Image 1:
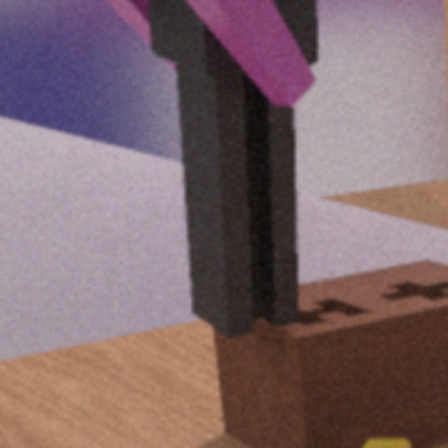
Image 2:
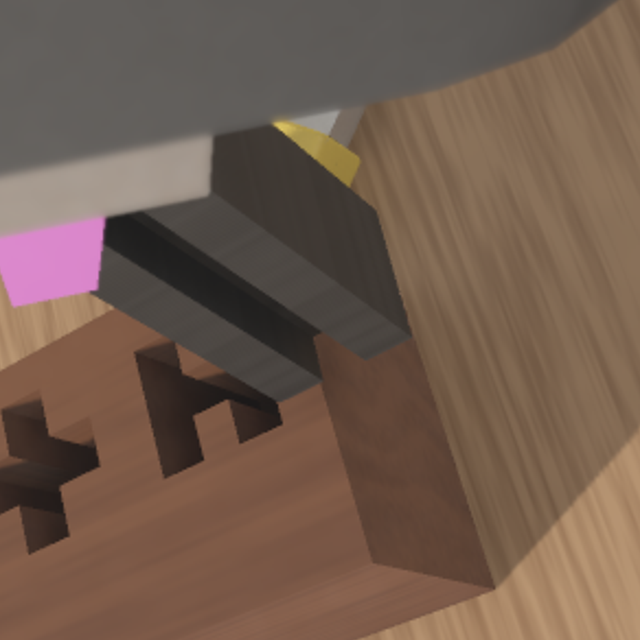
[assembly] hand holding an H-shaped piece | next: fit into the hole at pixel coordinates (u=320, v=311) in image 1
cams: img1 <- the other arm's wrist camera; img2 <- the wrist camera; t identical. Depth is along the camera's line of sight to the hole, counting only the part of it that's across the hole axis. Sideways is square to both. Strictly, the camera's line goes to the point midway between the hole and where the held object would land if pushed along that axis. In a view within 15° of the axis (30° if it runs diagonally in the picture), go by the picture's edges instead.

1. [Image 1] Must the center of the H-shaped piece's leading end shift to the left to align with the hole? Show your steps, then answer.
Leading end at (245, 317), hole at (320, 311)
Gap along the axis ≈ 2.4 mm
Pushed straight in, it lands at (246, 328)
Its miss has a component of 75.0 px to the left
Scale that way ≈ 4.3 px/mm
Offset = 75.0 / 4.3 = 17.4 mm
Answer: No
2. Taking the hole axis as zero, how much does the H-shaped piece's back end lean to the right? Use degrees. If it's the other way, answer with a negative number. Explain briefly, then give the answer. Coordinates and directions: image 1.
Leading end at (245, 317)
50 mm back along its center line: (235, 92)
If it were straight, that would be at (222, 88)
The difference has a component of 13.9 px to the right
At about 4.78 px/mm, that's 13.9 / 4.78 = 2.9 mm
Its back end leans asin(2.9 / 50) = 3° that way, so its leading end points to the left
Answer: +3
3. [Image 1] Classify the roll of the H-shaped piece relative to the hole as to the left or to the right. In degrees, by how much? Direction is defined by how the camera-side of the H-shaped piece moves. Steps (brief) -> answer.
Across its leading end, its midline runs from (209, 325) to (279, 310)
Matched to the hole, that would run from (209, 325) to (280, 310)
So it's rolled about 1° to the right
Answer: 1 degree right
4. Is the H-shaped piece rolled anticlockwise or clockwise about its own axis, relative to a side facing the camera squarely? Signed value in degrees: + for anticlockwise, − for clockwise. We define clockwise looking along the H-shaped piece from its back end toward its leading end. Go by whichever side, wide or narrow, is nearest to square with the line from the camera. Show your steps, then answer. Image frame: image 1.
Across its leading end, its midline runs from (209, 325) to (279, 310)
Square to the camera, that would run from (205, 318) to (284, 316)
So it's rolled about 27° anticlockwise
Answer: +27
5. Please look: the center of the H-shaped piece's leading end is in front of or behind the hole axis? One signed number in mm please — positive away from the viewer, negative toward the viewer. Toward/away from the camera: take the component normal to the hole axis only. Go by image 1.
-10.1
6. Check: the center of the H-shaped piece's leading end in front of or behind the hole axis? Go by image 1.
In front
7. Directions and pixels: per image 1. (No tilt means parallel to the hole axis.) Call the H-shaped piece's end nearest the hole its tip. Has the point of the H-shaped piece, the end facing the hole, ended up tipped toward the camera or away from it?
Away from it
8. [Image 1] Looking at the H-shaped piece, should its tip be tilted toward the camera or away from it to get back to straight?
toward
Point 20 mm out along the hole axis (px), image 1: (313, 227)
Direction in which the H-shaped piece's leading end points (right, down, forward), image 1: [-0.02, 0.87, 0.49]
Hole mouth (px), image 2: (205, 386)
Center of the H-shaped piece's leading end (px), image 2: (328, 306)
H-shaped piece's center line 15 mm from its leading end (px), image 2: (257, 257)
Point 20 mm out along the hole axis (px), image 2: (107, 351)
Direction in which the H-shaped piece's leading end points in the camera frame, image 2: [0.60, 0.31, 0.73]
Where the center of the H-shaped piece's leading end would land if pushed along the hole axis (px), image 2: (338, 311)
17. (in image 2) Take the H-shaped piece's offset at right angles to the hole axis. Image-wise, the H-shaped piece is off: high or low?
High
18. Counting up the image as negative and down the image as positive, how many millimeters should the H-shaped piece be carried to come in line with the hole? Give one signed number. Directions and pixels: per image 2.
+14.7 mm
